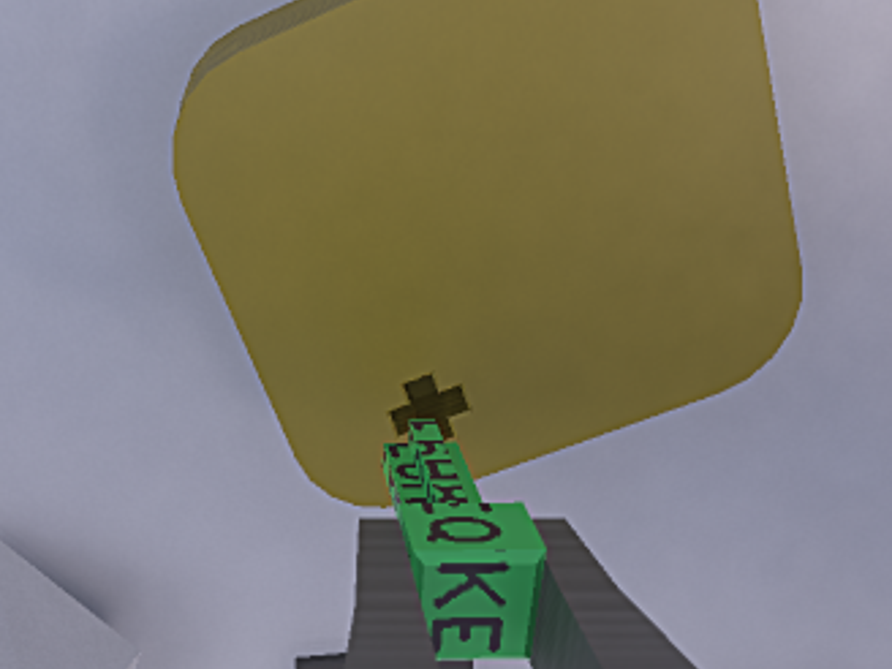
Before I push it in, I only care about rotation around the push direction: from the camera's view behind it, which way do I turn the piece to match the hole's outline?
Counterclockwise
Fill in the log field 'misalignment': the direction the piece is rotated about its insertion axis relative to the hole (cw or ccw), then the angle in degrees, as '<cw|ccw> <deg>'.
cw 23
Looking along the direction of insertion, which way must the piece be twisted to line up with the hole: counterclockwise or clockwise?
counterclockwise
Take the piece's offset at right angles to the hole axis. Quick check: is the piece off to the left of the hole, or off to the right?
It's off to the left.
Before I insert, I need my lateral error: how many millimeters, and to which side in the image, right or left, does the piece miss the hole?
2.6 mm, left
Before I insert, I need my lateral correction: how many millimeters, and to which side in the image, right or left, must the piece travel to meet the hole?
2.6 mm, right
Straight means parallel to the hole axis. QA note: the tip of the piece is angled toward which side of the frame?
Left
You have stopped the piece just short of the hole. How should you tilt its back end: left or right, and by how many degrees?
Left, 2°
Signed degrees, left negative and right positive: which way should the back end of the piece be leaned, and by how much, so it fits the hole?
-2°
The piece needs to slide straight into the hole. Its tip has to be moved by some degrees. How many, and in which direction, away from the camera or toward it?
2 degrees, toward the camera.
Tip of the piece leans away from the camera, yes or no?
Yes
